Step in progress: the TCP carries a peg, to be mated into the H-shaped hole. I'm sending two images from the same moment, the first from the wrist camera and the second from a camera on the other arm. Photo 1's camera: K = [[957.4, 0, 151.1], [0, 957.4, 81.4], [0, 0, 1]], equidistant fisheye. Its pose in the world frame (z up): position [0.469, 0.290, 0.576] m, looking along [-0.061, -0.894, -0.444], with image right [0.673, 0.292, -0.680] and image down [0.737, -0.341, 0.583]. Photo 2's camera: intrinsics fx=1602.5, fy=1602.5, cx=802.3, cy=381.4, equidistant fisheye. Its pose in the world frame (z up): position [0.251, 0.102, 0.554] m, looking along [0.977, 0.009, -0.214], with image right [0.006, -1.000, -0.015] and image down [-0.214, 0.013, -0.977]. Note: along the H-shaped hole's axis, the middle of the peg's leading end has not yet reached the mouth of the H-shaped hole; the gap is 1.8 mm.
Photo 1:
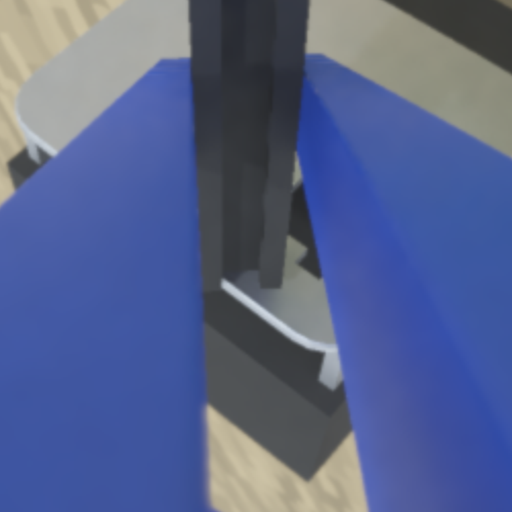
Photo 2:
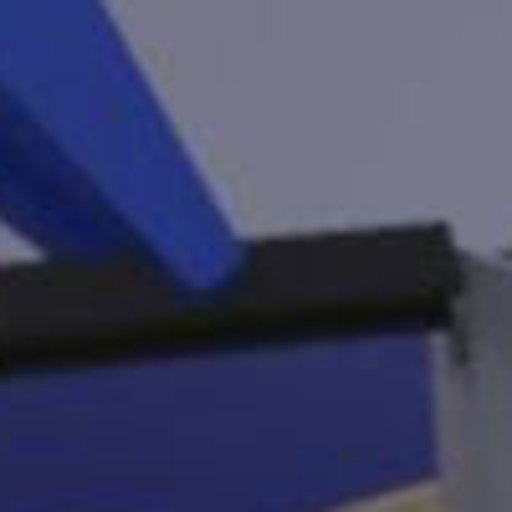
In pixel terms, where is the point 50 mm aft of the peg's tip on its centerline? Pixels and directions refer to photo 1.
[244, 23]
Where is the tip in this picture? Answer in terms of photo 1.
[238, 255]
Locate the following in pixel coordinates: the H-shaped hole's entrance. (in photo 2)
[458, 347]
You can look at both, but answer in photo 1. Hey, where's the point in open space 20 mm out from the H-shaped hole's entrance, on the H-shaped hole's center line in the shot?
[323, 150]
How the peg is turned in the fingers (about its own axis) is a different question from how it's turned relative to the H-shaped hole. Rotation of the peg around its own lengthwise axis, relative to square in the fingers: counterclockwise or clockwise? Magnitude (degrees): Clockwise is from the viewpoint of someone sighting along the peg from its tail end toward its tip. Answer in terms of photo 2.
0°
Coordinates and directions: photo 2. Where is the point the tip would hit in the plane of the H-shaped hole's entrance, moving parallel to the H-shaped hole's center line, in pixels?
[461, 274]
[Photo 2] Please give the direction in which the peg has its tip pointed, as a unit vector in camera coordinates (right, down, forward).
[0.88, -0.11, 0.45]
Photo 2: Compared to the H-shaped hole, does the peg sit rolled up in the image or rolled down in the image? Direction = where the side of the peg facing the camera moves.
Up
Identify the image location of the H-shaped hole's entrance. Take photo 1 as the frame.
[311, 226]
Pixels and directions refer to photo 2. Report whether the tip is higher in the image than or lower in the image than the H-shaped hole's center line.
Higher
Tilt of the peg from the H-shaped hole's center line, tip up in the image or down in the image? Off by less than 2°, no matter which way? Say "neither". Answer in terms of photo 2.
neither
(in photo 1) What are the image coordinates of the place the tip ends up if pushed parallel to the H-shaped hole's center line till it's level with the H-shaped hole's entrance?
[238, 260]
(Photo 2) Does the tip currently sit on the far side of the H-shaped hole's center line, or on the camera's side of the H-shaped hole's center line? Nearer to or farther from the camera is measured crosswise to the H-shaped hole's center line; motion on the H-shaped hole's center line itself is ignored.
Camera's side
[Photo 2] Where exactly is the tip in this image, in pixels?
[450, 275]
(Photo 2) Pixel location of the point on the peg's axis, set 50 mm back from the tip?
[124, 308]
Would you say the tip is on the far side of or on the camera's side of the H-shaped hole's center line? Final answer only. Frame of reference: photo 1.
Camera's side
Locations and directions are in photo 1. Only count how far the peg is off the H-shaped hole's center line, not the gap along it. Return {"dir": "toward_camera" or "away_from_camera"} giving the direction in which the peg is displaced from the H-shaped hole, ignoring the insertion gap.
{"dir": "toward_camera"}
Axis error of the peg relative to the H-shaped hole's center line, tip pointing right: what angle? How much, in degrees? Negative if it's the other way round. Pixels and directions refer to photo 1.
0
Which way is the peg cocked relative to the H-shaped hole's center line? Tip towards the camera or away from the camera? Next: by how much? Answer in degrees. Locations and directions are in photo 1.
0°
